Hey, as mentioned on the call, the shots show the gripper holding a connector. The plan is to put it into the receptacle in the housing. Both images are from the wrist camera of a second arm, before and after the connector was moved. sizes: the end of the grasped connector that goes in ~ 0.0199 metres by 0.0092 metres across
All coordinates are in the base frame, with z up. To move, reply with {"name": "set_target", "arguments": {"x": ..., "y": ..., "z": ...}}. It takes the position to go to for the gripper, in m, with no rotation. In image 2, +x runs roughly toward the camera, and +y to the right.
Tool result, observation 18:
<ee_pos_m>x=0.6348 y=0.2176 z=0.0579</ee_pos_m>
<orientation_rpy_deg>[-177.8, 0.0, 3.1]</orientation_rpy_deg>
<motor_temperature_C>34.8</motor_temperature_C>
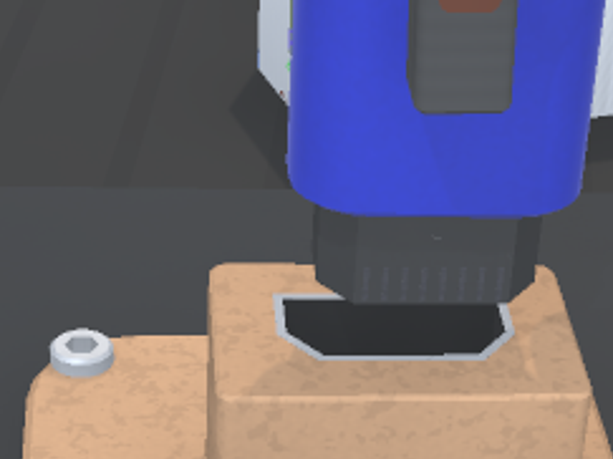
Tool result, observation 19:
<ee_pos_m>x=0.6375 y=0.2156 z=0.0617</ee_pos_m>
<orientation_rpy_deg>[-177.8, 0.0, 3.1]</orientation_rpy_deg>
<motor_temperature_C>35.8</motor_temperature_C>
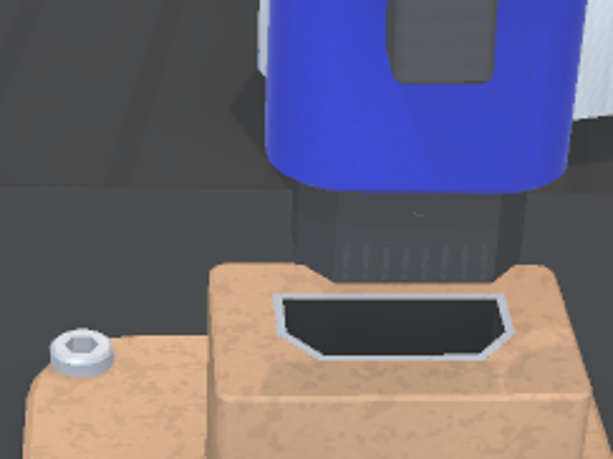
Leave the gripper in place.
{"name": "set_target", "arguments": {"x": 0.6375, "y": 0.2156, "z": 0.0617}}
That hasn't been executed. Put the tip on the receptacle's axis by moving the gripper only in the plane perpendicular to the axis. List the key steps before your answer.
Now at x=0.6375 y=0.2156 z=0.0617
Move by x=-0.0037 y=-0.0002 z=0.0000
x: 0.6375 - 0.0037 = 0.6338
y: 0.2156 - 0.0002 = 0.2154
z: 0.0617 + 0.0000 = 0.0617
=> {"name": "set_target", "arguments": {"x": 0.6338, "y": 0.2154, "z": 0.0617}}
